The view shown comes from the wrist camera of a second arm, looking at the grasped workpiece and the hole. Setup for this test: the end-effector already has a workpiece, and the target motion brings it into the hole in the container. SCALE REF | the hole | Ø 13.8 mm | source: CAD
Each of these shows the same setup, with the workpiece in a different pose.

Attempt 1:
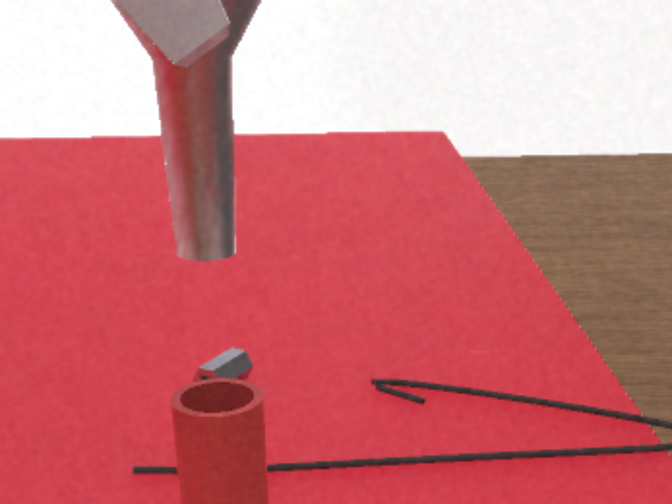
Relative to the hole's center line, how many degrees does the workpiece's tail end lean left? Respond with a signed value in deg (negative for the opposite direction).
0
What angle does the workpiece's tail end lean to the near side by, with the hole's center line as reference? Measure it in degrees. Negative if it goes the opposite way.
0
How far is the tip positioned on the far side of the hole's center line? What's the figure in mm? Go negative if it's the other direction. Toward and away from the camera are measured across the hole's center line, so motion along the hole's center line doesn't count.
0
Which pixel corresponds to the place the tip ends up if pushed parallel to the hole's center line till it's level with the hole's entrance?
(217, 396)
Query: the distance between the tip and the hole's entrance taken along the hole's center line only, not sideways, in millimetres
27 mm

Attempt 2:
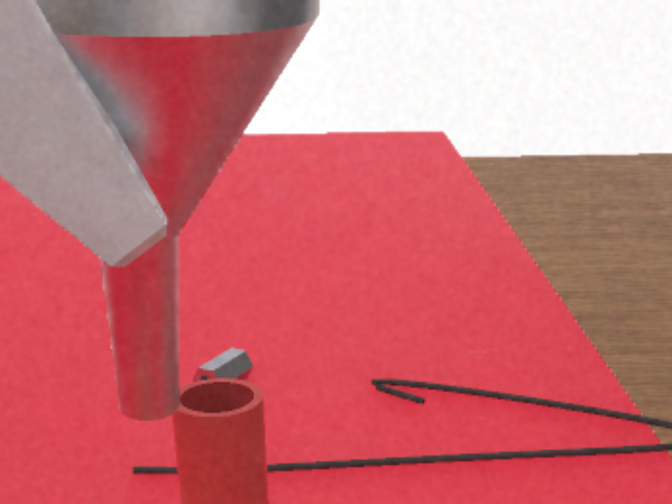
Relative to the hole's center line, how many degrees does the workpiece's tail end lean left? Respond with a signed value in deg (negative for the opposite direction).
-3
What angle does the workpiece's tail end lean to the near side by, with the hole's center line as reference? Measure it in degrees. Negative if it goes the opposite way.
5
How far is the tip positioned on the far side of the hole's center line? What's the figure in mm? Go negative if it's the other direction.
-10
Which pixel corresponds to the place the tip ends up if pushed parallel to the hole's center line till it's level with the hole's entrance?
(151, 425)
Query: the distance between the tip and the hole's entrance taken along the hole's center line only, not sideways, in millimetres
4 mm

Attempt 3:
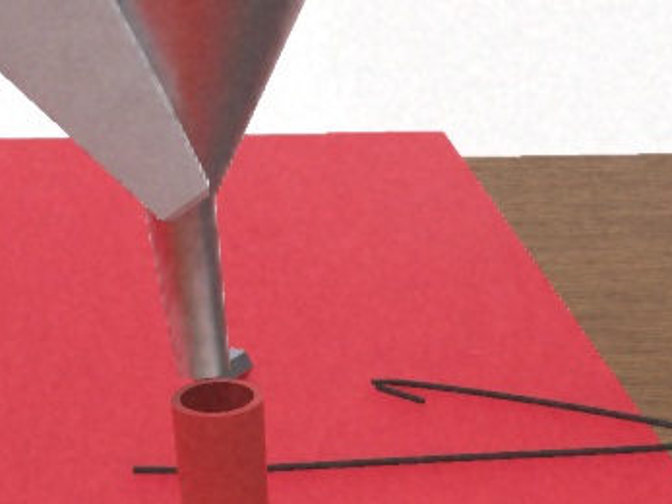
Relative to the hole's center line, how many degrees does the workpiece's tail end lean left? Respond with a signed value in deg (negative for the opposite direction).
3
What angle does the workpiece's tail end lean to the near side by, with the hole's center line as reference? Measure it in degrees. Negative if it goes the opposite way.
-8
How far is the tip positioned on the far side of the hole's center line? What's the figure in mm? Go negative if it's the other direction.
4
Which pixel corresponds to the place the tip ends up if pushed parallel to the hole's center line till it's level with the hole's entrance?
(205, 389)
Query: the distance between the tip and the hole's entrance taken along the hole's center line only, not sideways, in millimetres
4 mm

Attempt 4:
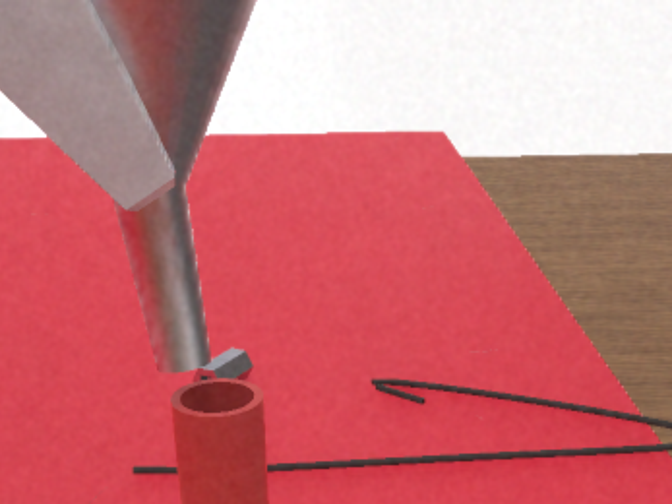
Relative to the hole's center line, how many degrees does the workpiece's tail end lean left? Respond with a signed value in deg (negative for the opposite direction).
6
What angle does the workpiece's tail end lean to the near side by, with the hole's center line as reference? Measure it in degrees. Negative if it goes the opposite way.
-8
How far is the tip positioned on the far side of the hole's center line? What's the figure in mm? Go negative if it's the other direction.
2
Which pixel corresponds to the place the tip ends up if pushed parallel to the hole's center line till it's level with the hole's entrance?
(187, 394)
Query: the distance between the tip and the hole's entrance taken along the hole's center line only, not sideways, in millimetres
6 mm

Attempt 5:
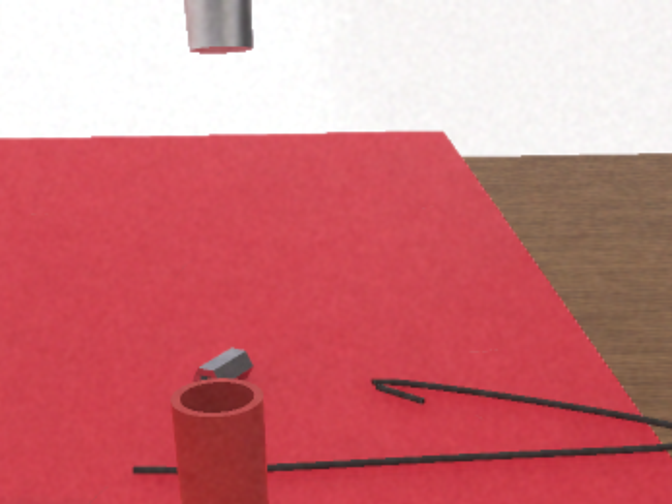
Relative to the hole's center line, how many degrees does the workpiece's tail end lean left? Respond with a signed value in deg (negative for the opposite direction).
0
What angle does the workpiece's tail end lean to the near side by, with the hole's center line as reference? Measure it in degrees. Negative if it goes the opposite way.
-11
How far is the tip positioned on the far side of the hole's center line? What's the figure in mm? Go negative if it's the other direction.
0
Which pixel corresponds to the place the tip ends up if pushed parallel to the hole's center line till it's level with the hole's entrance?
(241, 394)
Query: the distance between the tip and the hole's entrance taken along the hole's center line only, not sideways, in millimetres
59 mm

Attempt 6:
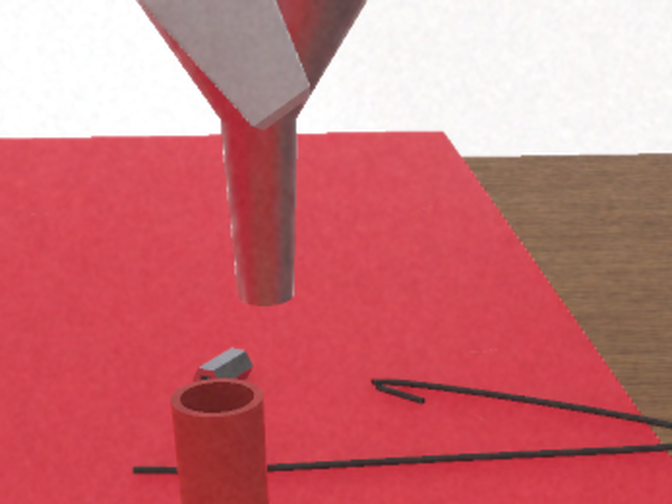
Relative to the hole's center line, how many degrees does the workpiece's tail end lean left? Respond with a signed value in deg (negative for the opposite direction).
0
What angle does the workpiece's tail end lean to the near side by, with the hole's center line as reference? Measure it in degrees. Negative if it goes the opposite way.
5
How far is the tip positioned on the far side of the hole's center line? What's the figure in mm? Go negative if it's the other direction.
4
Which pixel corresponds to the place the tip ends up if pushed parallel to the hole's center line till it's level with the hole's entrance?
(270, 386)
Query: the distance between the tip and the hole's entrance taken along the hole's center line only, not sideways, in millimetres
18 mm

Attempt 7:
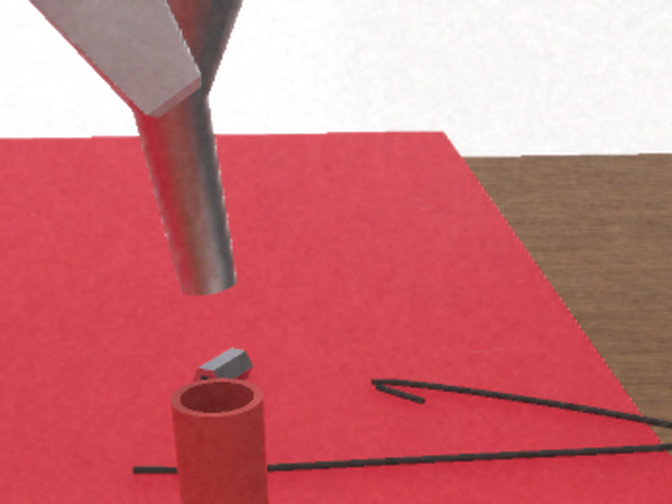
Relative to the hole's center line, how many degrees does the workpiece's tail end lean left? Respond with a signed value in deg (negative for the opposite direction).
8
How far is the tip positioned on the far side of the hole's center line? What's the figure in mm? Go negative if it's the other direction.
2
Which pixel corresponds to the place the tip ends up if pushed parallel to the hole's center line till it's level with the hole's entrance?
(216, 391)
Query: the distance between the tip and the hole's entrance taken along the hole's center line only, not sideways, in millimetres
21 mm

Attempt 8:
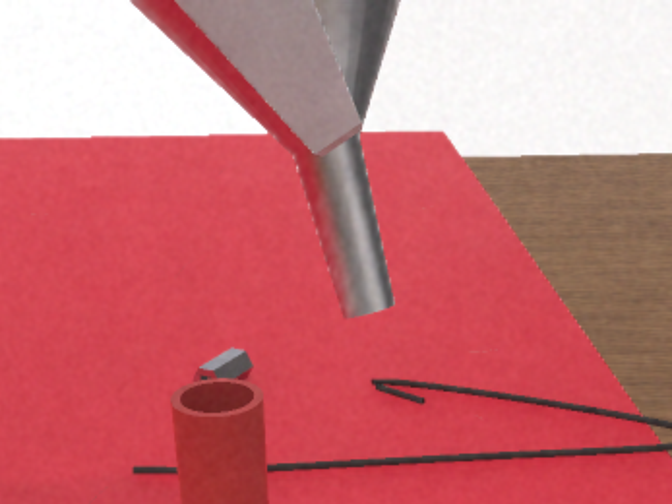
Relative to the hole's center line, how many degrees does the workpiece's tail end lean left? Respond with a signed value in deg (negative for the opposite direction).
14
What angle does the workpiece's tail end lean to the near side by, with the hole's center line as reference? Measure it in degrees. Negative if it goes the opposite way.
-16
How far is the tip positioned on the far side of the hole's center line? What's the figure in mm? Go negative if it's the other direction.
10
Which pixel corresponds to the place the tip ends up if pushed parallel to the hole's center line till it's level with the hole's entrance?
(368, 370)
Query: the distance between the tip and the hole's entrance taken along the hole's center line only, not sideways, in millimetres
12 mm
